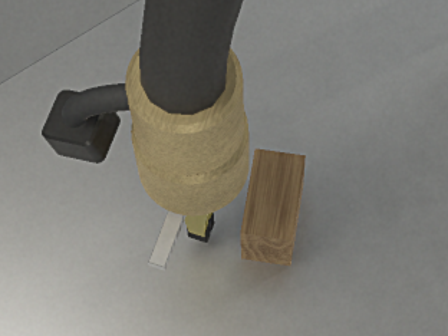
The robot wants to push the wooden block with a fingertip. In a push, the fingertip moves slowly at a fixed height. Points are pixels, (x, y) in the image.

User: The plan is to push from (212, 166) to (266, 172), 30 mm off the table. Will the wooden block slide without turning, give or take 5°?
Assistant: No.
